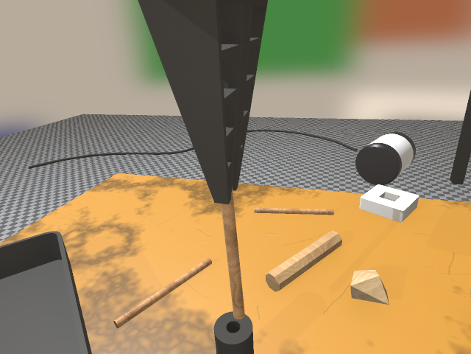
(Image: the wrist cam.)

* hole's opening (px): (233, 326)
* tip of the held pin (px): (239, 315)
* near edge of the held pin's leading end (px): (239, 319)
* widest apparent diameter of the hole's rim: 14 px
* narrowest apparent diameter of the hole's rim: 12 px
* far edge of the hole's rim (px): (232, 321)
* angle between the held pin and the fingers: 11.2 deg
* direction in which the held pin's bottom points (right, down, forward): [0.09, 0.95, 0.29]
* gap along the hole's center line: 8 mm
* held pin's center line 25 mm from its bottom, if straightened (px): (236, 267)
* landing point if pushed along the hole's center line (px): (240, 329)
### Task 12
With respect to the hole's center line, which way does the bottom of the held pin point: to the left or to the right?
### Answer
right
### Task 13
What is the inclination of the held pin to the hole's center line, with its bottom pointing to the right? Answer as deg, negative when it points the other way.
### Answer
1.9
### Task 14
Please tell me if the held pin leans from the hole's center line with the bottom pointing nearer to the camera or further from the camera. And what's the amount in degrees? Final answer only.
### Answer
nearer, 5.9 deg
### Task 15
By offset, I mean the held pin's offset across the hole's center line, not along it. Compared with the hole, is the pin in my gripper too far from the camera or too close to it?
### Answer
It's too close to the camera.
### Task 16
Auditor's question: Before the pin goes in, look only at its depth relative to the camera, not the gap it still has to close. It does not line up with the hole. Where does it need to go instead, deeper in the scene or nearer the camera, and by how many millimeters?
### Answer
Deeper in the scene, 2 mm
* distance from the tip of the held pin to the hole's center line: 3 mm
